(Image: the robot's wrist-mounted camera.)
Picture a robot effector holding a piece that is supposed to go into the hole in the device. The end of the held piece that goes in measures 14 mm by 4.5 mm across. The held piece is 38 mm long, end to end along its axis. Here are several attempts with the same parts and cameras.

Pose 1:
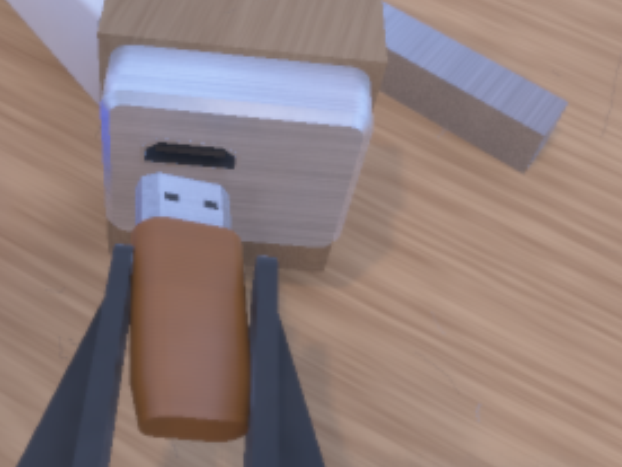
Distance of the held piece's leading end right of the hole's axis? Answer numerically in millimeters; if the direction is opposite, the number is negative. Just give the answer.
-0.3

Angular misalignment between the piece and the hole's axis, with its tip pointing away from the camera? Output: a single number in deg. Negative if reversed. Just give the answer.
-1
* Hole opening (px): (190, 155)
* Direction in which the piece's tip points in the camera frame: [-0.08, -0.80, 0.60]

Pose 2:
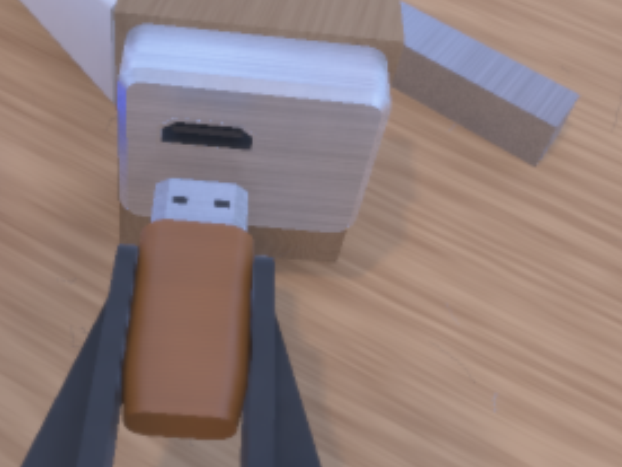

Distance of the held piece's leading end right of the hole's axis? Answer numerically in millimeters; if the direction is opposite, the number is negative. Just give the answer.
0.0

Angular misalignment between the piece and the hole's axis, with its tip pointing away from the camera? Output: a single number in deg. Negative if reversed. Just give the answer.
0
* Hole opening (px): (207, 135)
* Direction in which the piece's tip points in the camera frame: [0.03, -0.77, 0.64]
